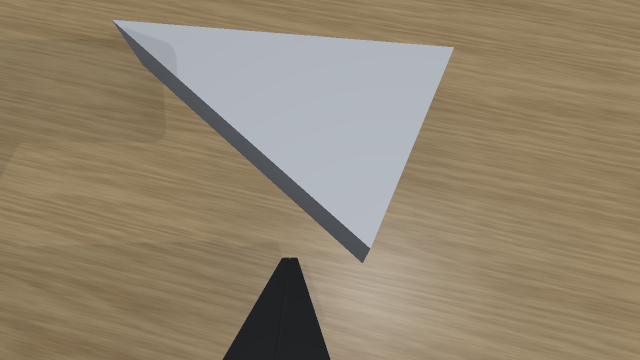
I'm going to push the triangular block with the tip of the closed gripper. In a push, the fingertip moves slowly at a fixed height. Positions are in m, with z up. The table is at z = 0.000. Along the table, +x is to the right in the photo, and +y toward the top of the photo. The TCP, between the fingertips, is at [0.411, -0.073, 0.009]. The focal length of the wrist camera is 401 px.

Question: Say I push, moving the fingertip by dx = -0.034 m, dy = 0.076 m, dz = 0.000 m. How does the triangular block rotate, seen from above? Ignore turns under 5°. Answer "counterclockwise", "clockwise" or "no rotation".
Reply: clockwise

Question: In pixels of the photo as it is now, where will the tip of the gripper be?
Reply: [203, 58]

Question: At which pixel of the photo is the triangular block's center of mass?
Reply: [307, 115]

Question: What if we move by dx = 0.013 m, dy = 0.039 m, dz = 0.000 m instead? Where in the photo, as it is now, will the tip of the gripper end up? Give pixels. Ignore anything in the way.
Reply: [333, 148]

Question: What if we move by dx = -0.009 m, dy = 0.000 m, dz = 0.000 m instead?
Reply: [261, 264]

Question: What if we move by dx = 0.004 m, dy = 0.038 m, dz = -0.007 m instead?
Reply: [305, 158]

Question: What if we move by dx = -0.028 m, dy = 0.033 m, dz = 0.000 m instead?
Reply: [210, 164]
